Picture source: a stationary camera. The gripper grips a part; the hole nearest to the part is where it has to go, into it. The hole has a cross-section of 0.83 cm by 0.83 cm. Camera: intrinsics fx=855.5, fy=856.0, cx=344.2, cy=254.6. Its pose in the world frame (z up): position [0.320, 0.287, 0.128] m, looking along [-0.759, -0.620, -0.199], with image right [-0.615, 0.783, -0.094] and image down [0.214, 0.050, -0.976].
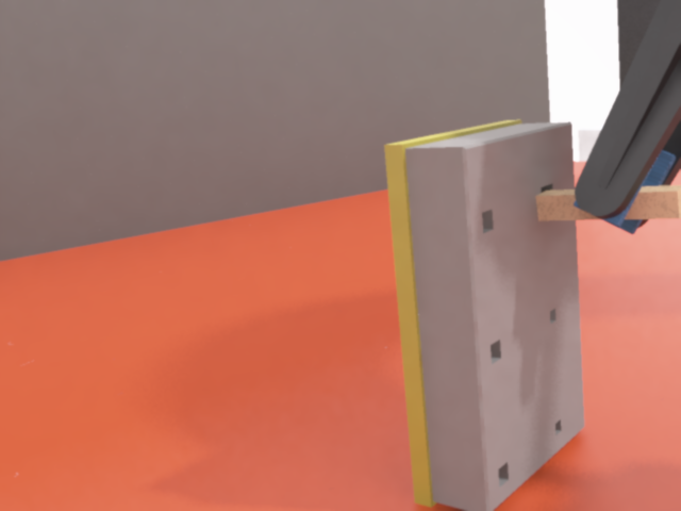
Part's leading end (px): (542, 205)
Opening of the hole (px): (547, 198)
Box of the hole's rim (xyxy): [540, 183, 553, 214]
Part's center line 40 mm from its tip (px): (675, 201)
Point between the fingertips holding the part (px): (603, 220)
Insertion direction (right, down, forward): [-0.78, -0.05, 0.62]
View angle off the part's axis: 64°
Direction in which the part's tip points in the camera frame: [-0.77, -0.01, 0.63]

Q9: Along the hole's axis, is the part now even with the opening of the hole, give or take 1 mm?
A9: Yes
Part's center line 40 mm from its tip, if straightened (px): (675, 207)
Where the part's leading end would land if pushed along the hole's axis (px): (541, 205)

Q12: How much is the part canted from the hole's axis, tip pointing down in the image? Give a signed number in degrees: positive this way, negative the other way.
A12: +2

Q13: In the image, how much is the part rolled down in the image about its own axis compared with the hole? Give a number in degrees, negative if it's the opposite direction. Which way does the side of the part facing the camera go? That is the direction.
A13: +4

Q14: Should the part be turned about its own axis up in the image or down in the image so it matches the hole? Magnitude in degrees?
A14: Up, 4°

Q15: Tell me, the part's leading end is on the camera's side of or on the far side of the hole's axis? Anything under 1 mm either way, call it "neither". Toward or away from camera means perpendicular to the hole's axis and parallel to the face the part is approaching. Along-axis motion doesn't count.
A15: Camera's side

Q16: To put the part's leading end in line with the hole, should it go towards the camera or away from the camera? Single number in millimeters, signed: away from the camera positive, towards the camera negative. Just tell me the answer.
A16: +4

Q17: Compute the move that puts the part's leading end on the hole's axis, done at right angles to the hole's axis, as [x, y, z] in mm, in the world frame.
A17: [-4.1, 0.0, 1.4]

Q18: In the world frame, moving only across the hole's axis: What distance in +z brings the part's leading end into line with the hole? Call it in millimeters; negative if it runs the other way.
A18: +1

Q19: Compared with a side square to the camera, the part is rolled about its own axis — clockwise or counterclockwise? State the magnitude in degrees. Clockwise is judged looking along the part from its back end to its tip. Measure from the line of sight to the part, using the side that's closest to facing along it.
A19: Counterclockwise, 13°

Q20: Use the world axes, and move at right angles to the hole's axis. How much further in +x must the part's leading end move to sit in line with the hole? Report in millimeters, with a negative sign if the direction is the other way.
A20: -4

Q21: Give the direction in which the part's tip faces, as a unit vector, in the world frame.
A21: [-0.01, -1.00, -0.04]

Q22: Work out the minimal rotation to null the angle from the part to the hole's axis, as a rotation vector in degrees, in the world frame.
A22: [-2, 0, 0]

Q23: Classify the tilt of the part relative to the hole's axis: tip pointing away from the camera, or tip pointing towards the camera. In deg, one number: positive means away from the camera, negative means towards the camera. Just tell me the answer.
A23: +1

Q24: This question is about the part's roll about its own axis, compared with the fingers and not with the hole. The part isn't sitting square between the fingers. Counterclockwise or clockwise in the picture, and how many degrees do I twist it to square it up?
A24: Clockwise, 25°

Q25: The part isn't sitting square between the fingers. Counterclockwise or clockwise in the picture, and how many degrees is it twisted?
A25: Counterclockwise, 25°
